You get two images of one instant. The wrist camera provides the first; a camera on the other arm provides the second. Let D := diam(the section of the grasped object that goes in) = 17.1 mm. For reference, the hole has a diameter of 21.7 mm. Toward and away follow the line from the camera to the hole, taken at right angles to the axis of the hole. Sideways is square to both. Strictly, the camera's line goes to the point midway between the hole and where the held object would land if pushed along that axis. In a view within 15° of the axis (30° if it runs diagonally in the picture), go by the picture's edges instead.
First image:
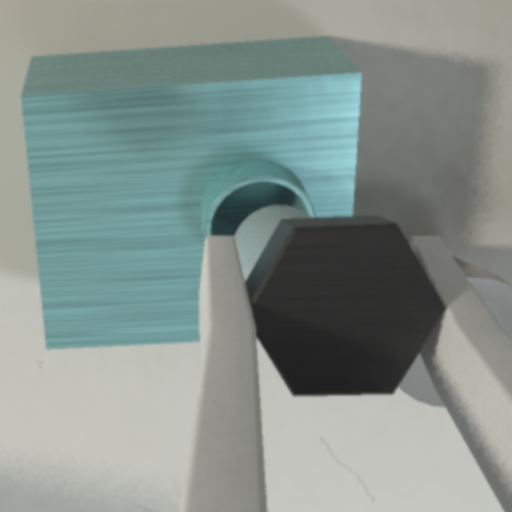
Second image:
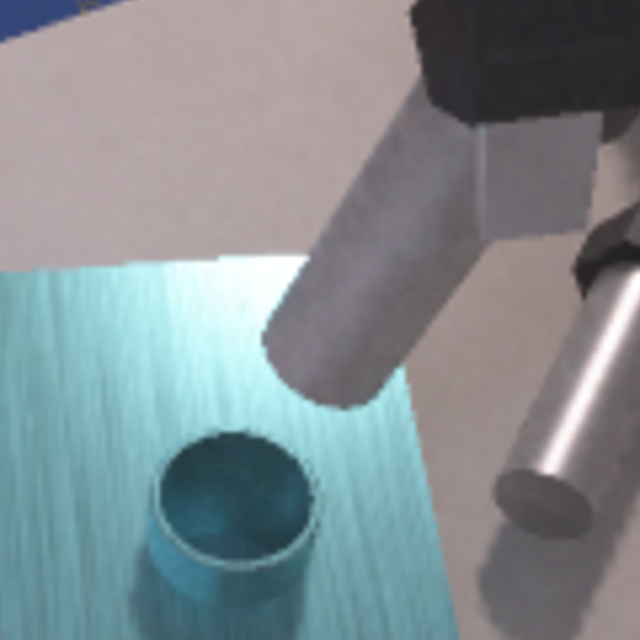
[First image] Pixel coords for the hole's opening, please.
[260, 228]
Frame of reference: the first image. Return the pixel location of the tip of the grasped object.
[277, 250]
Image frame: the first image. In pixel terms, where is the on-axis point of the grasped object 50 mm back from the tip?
[330, 299]
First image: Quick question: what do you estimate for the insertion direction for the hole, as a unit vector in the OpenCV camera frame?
[0.04, -0.47, 0.88]
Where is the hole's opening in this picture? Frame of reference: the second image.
[236, 495]
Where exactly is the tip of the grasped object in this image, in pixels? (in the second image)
[324, 354]
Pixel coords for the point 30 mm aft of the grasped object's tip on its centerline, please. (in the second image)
[433, 194]
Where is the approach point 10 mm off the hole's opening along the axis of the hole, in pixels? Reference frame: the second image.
[242, 456]
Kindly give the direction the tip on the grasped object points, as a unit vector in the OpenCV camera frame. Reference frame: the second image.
[-0.29, 0.50, 0.81]
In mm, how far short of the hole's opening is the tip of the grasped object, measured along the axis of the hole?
31 mm
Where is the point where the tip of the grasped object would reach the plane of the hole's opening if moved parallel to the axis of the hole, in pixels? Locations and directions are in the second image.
[296, 485]
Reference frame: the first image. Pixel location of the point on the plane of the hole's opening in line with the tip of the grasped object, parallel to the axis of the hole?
[255, 191]
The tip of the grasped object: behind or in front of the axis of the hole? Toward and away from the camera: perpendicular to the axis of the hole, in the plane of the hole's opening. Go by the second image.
Behind
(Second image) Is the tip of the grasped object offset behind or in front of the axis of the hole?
Behind
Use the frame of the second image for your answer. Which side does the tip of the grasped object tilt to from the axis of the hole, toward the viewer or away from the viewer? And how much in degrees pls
Toward, 5°
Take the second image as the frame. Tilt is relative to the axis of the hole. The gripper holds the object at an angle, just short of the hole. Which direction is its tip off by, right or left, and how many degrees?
Left, 16 degrees
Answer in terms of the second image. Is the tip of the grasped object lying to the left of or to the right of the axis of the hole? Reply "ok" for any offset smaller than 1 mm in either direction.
Right
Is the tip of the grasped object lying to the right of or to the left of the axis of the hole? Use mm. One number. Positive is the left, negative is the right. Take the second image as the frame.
-8
